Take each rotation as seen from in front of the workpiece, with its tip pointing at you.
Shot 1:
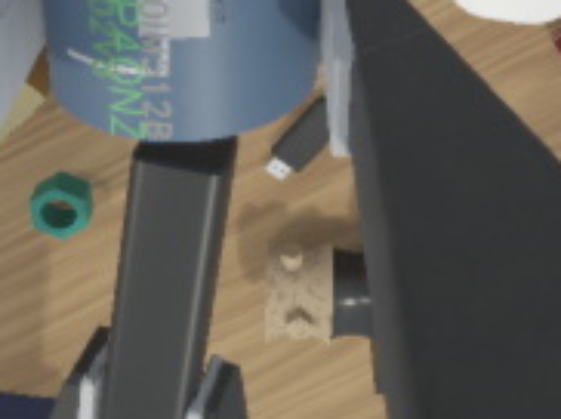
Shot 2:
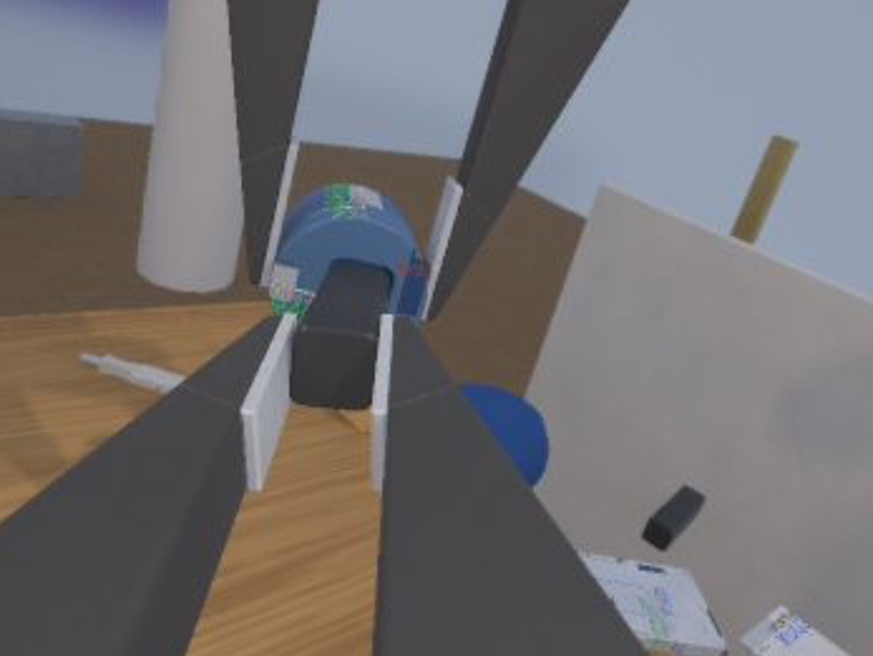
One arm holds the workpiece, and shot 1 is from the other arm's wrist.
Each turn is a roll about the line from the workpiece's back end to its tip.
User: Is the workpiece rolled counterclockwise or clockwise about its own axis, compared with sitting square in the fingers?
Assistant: counterclockwise
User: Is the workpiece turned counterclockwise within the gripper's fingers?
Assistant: yes
